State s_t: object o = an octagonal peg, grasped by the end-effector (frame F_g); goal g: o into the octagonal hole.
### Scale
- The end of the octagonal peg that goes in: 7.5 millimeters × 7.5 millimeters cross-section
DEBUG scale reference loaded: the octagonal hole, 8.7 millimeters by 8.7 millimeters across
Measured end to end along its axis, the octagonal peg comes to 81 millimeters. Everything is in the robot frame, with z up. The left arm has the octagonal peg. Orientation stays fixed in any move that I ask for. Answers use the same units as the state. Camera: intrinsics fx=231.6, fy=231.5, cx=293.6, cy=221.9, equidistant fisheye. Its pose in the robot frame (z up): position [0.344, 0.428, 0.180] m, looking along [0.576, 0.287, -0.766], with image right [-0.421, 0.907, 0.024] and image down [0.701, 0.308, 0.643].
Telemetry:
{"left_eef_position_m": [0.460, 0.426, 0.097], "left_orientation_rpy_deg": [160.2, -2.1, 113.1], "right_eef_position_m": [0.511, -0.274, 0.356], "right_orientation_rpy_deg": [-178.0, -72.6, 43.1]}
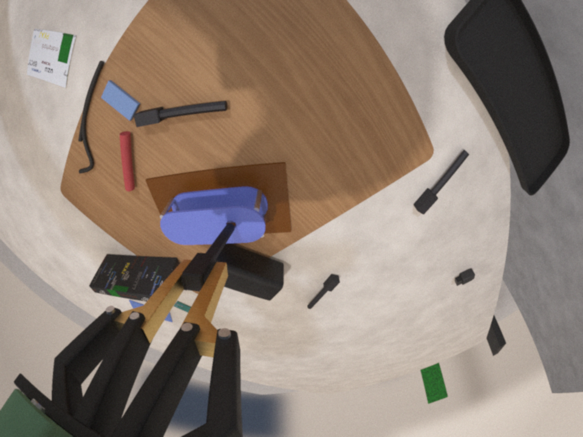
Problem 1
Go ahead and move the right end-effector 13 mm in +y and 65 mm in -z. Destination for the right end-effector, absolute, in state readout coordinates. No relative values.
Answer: [0.511, -0.261, 0.291]
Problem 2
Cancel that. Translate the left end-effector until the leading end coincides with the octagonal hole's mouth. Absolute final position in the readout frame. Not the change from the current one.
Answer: [0.460, 0.426, 0.094]
